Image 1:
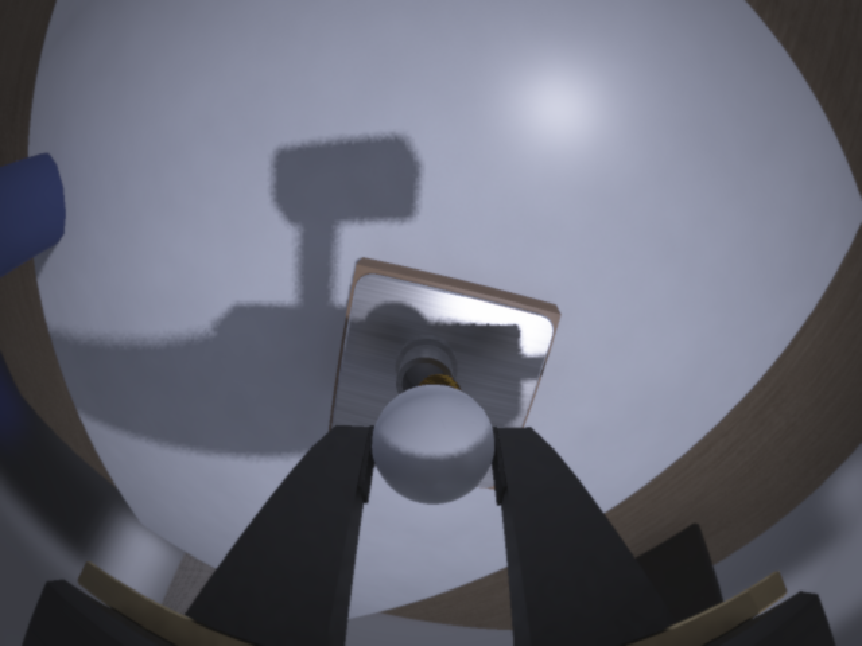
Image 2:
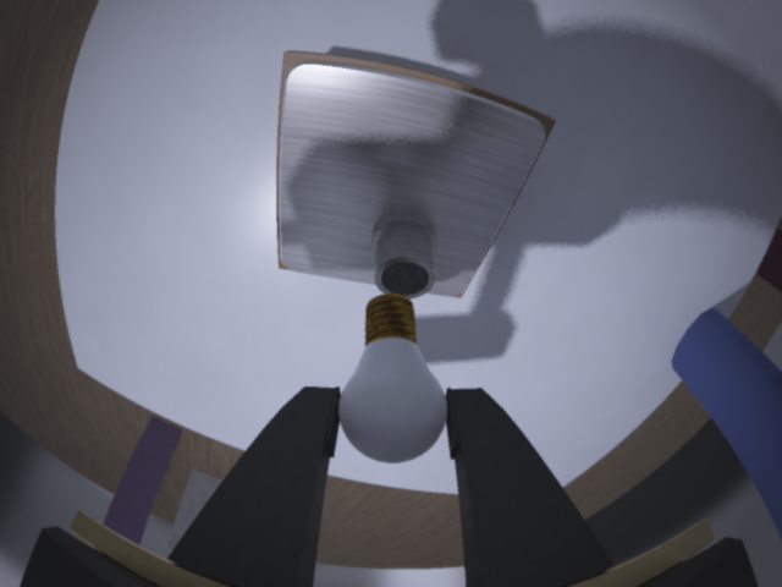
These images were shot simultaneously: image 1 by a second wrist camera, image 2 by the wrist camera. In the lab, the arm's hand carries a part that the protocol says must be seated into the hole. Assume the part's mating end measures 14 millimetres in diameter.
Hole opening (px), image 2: (405, 279)
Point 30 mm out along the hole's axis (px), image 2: (406, 369)
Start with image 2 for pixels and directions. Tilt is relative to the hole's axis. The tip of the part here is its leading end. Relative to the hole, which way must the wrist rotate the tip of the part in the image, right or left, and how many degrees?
Right, 2 degrees
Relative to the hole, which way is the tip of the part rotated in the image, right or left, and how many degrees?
Left, 2 degrees
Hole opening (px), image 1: (424, 384)
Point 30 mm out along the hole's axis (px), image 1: (420, 431)
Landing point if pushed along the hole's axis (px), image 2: (390, 280)
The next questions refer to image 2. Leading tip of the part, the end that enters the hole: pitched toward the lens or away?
Toward the lens
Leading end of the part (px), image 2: (389, 307)
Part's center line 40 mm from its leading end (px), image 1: (430, 470)
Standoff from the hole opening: 10 mm
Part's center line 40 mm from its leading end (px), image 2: (394, 452)
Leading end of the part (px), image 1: (438, 395)
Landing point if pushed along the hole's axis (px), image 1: (438, 382)
